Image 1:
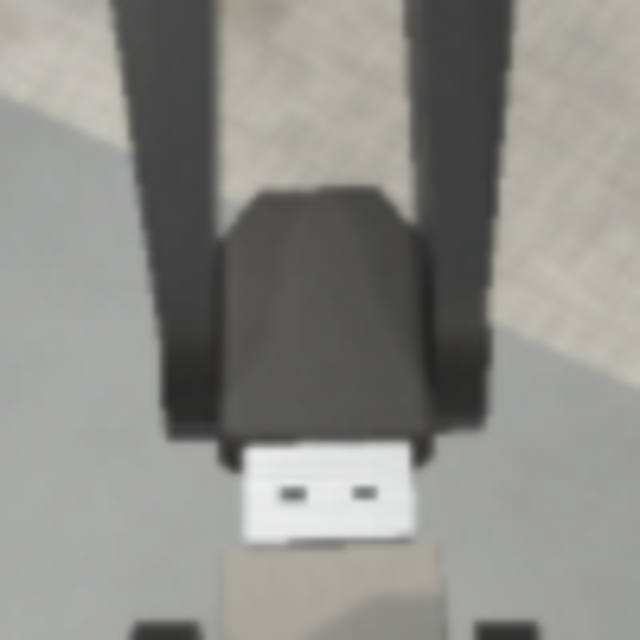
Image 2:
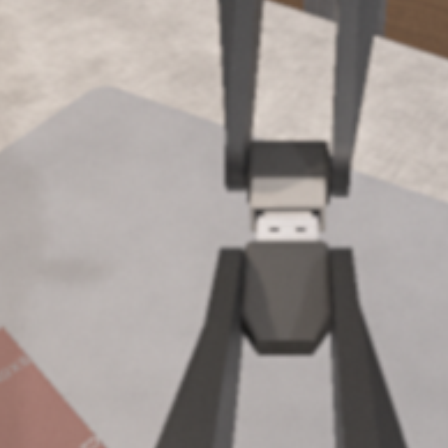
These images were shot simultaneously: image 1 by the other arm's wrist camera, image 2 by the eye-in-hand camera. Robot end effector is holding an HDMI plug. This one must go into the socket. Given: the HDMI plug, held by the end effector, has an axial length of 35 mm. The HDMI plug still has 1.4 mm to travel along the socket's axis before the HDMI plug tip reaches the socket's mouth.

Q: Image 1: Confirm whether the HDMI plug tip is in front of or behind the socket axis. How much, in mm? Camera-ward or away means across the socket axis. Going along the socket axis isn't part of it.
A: 0.0 mm
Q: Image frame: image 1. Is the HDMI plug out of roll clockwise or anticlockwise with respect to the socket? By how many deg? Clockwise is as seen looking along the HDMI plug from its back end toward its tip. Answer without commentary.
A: 0.0°
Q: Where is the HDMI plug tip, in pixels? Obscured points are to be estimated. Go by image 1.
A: (330, 551)
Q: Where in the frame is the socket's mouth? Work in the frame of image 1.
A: (330, 566)
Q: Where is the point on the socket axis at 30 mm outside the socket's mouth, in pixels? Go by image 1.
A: (320, 260)
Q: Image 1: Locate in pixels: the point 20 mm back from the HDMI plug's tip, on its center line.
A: (323, 342)
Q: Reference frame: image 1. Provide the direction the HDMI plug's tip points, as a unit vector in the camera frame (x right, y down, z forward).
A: [0.04, 0.83, -0.56]
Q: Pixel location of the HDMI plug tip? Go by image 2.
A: (287, 223)
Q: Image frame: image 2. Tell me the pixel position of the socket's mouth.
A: (287, 219)
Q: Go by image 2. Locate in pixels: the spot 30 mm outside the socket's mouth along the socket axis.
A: (285, 322)
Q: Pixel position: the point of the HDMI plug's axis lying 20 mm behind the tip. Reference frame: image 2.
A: (286, 289)
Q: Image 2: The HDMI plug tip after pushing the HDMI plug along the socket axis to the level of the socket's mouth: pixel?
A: (287, 219)
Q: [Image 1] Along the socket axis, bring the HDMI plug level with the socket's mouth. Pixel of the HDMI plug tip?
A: (330, 566)
